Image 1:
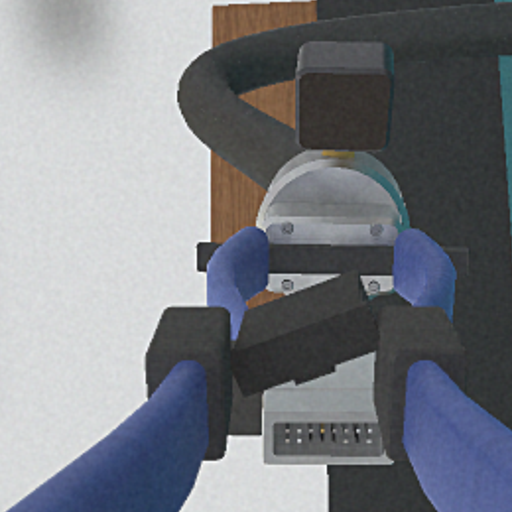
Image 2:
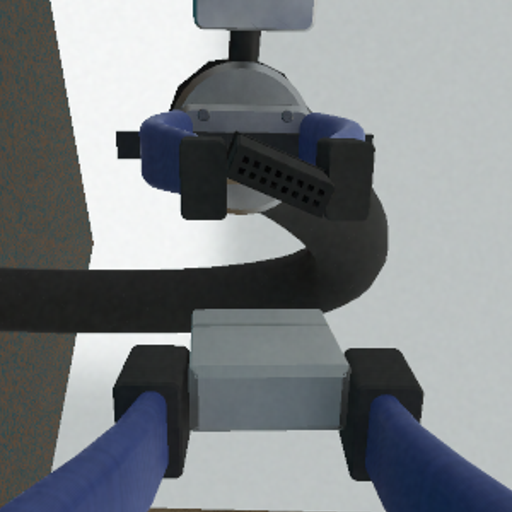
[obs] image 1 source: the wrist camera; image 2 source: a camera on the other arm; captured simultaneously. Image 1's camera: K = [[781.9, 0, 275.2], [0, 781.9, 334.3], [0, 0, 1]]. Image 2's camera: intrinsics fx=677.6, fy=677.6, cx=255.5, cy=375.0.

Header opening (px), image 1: (328, 439)
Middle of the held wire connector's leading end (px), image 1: (306, 307)
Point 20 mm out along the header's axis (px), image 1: (333, 492)
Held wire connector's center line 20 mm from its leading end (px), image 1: (304, 345)
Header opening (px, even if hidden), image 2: (257, 336)
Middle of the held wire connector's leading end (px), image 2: (281, 182)
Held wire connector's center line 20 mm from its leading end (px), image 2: (276, 168)
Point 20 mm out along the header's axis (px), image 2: (251, 309)
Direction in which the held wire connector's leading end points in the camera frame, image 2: [0.03, 0.42, -0.91]
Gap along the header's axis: 7.1 mm
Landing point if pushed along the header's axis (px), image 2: (285, 186)
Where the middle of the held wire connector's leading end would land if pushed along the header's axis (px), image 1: (306, 295)
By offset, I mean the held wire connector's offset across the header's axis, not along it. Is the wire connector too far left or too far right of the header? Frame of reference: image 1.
left
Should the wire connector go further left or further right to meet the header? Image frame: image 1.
right
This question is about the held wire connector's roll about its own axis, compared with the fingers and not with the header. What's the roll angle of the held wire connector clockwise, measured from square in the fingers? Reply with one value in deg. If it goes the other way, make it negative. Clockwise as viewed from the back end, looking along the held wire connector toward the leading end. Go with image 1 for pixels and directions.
-22
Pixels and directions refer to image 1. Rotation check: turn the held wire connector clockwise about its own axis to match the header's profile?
Yes
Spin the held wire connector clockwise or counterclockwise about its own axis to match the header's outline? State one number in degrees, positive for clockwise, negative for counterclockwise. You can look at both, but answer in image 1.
+22
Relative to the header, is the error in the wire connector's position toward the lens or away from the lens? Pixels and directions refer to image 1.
Toward the lens
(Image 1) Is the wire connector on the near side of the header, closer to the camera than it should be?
Yes
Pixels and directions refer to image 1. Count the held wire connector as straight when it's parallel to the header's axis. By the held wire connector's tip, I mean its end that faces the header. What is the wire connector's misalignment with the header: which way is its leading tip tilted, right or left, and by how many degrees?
Right, 2 degrees
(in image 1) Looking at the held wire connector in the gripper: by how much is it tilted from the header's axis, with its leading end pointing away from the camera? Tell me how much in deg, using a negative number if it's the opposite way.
+2
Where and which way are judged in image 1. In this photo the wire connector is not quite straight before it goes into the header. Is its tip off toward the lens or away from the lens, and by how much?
Away from the lens, 2°
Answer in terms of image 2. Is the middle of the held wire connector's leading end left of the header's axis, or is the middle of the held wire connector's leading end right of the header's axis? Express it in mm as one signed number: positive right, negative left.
+5.7
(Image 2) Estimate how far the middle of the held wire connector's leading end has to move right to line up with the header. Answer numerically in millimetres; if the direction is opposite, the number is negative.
-5.7
